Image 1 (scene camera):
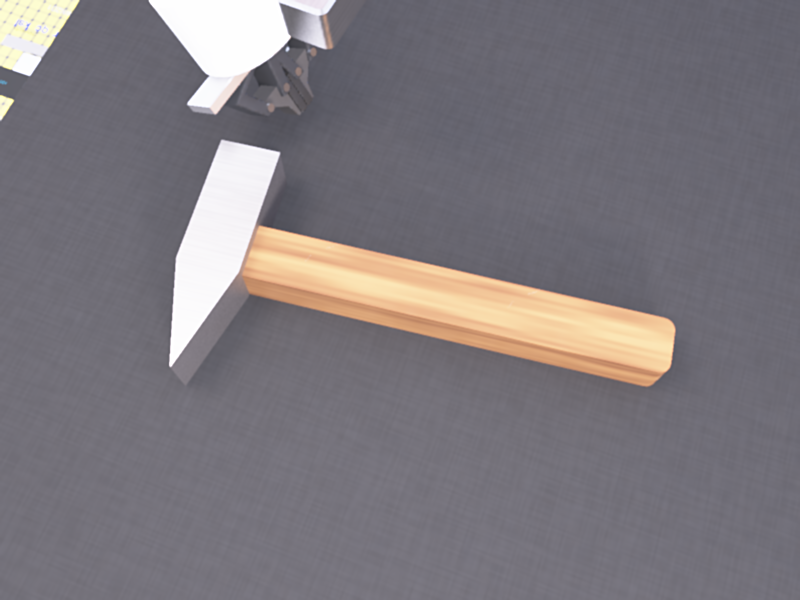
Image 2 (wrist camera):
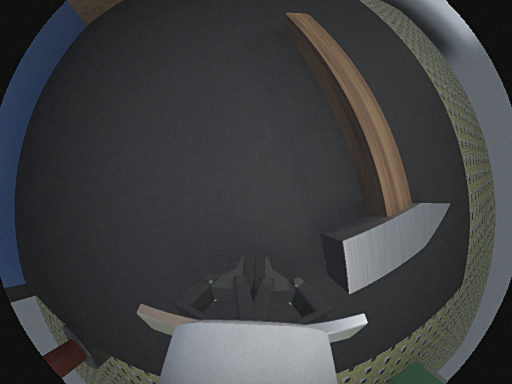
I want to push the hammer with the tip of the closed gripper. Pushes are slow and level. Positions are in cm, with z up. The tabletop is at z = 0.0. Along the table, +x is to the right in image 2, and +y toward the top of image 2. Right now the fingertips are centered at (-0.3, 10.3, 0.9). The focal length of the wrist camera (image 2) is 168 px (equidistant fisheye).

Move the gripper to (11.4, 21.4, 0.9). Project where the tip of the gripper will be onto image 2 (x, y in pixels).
(388, 113)

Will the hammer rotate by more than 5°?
Yes
